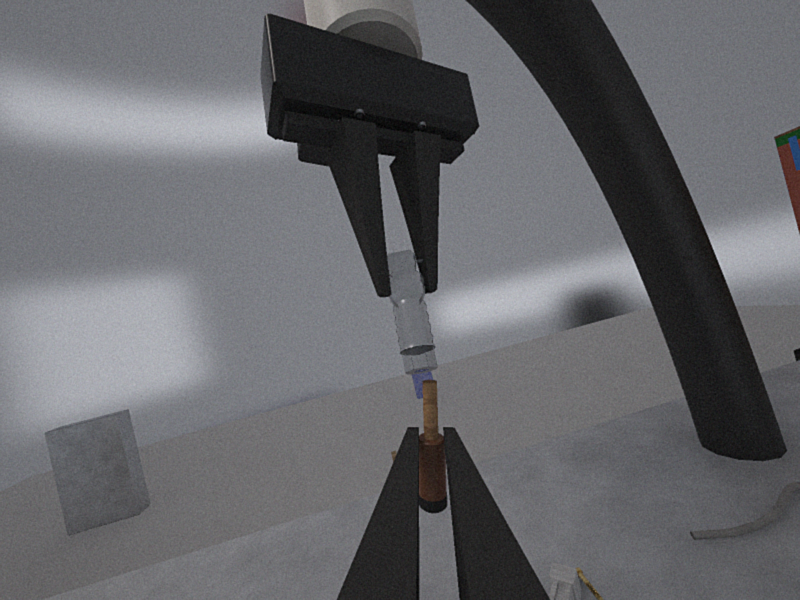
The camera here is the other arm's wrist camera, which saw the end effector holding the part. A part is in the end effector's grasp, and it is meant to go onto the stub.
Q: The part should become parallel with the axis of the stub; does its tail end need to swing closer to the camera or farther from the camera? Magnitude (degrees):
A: 23 deg closer
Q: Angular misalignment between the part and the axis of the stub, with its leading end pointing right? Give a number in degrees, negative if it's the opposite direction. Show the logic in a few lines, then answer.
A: Leading end at [421, 370]
50 mm back along its center line: [402, 272]
If it were straight, that would be at [418, 257]
The difference has a component of 17.7 px left
At about 2.11 px/mm, that's 17.7 / 2.11 = 8.4 mm
Its tail end leans asin(8.4 / 50) = 10° that way, so its leading end points right
Final answer: 10
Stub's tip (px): [429, 381]
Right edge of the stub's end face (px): [437, 381]
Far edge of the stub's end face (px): [429, 379]
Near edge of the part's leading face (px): [420, 367]
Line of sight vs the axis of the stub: 75 deg
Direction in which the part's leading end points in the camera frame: [0.16, 0.91, -0.39]
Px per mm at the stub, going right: 2.3
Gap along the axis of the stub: 5.0 mm
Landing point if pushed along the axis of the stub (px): [421, 381]
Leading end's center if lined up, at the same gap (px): [429, 370]
